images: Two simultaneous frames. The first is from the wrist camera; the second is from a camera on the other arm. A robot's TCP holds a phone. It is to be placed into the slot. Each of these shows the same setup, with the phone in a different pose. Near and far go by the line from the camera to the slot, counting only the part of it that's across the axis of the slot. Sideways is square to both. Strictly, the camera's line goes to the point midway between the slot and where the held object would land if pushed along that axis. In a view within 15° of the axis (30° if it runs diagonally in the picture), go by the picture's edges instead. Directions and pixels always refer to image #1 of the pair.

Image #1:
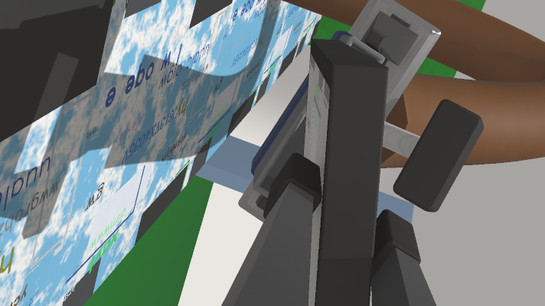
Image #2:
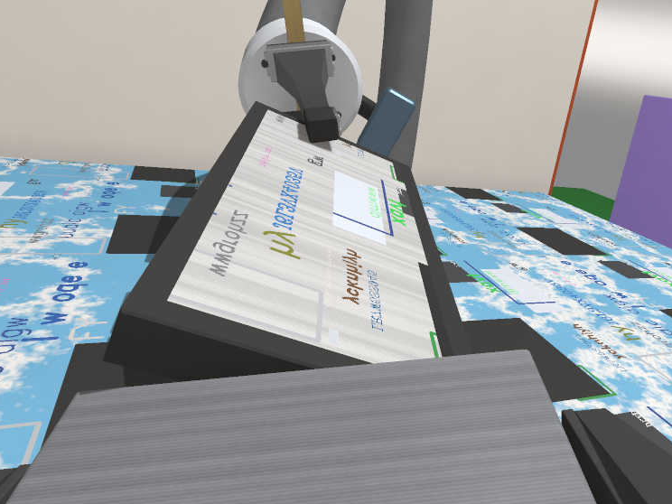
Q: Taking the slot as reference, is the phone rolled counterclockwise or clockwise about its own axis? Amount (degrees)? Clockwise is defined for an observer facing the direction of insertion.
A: 29.1 degrees counterclockwise
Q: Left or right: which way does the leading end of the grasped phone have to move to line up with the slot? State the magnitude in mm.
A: 0.1 mm left
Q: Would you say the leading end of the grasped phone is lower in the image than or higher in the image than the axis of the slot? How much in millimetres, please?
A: 0.1 mm lower
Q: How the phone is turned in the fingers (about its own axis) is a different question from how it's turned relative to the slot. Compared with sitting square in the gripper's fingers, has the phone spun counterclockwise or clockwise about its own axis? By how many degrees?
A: 29.1 degrees counterclockwise
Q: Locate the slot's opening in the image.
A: [318, 123]
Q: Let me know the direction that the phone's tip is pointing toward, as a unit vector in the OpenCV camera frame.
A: [-0.08, -0.13, 0.99]

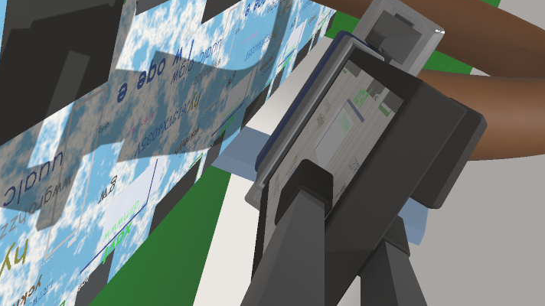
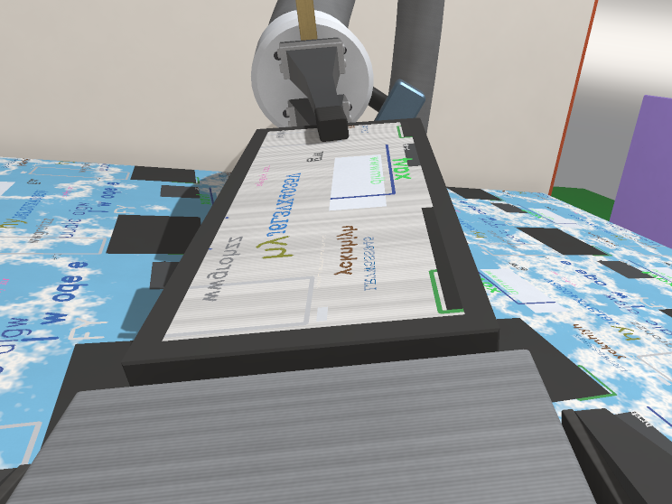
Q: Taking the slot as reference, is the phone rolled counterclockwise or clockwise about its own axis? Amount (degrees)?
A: 0.0 degrees
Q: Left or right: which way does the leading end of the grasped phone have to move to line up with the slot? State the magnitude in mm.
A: 0.0 mm
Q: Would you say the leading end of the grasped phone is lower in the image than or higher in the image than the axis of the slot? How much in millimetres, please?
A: 0.0 mm
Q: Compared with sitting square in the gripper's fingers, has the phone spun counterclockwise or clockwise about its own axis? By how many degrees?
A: 0.0 degrees
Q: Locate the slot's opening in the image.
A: [319, 122]
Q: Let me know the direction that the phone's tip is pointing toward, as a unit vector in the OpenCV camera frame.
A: [-0.08, -0.13, 0.99]

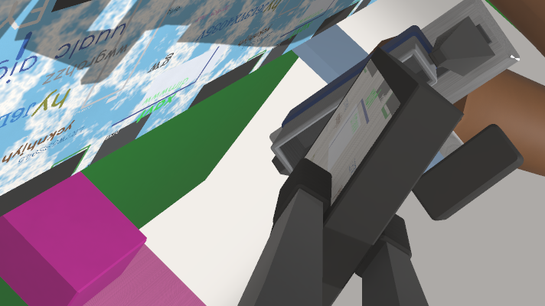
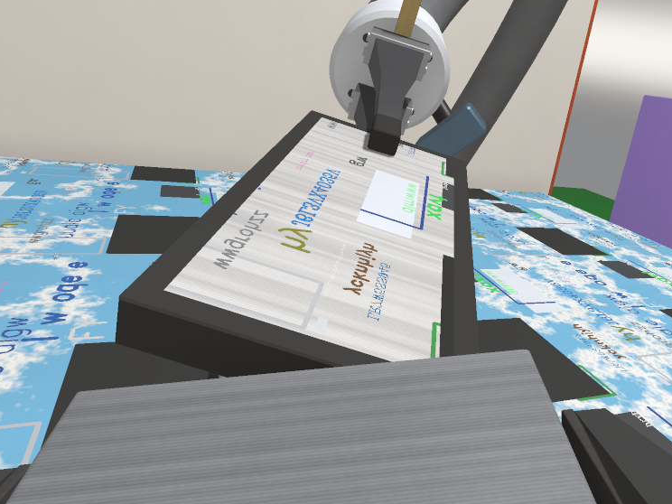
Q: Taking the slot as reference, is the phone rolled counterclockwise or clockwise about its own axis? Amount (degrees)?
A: 20.4 degrees counterclockwise
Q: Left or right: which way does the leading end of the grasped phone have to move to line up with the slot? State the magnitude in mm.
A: 2.4 mm right
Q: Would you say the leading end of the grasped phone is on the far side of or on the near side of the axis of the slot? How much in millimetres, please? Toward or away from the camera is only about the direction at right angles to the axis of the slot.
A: 2.7 mm to the far side
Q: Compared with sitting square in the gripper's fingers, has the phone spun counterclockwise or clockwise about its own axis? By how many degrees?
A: 0.2 degrees clockwise
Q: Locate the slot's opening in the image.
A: [351, 115]
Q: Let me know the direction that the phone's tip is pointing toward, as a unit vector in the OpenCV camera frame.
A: [-0.01, -0.13, 0.99]

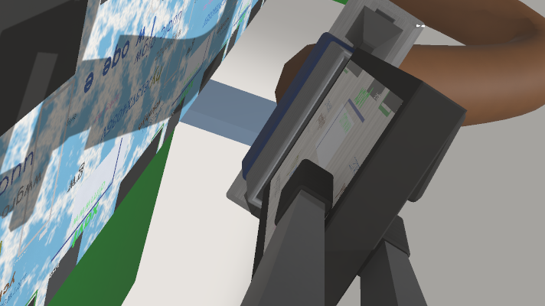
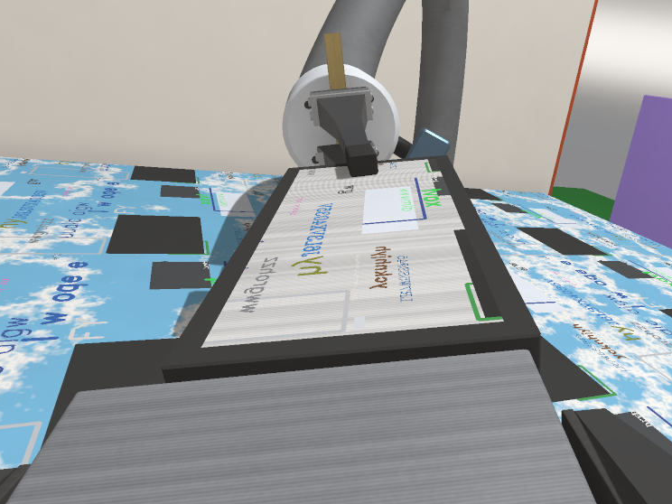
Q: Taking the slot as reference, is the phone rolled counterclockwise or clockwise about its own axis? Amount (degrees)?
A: 1.0 degrees clockwise
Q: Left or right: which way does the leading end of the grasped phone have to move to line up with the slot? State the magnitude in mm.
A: 5.4 mm left
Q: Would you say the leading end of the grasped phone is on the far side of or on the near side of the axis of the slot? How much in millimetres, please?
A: 4.0 mm to the near side
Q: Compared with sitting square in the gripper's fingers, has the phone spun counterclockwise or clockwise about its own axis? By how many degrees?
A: 0.0 degrees
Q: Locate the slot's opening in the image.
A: [311, 137]
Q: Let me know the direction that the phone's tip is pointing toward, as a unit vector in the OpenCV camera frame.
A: [-0.08, -0.13, 0.99]

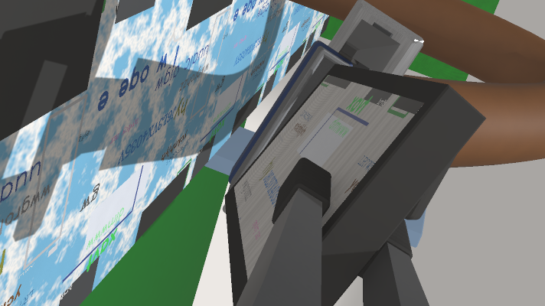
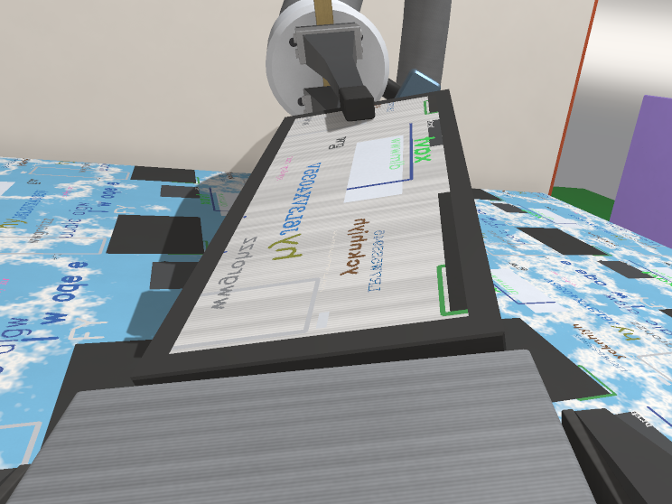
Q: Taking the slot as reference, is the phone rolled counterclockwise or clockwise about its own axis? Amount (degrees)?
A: 7.5 degrees clockwise
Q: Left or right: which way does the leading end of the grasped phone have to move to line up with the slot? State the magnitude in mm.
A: 0.2 mm left
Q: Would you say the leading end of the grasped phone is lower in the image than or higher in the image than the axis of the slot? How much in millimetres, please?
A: 0.2 mm higher
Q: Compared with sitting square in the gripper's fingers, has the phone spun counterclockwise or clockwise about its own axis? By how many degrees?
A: 7.3 degrees clockwise
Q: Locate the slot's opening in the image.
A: [290, 135]
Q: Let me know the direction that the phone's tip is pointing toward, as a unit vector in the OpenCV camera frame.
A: [-0.18, -0.08, 0.98]

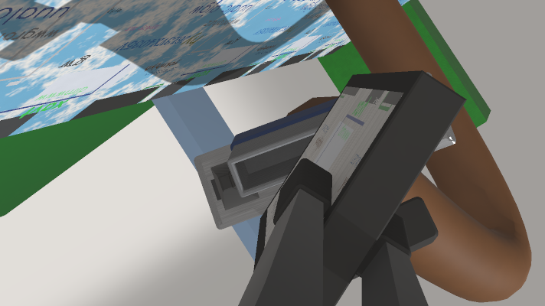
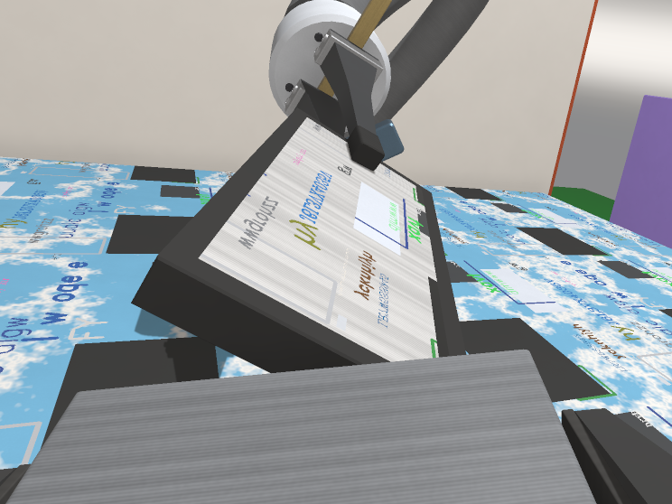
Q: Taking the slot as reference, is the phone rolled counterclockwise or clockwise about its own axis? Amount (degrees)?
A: 37.0 degrees counterclockwise
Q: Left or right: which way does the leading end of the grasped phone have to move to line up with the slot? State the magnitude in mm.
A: 0.0 mm
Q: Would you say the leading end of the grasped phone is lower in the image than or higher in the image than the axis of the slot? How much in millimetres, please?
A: 0.2 mm lower
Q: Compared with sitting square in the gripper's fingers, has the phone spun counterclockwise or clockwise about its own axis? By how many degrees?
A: 0.1 degrees clockwise
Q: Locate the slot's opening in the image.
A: [317, 149]
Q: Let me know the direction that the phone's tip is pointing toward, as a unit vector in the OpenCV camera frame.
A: [-0.09, -0.03, 1.00]
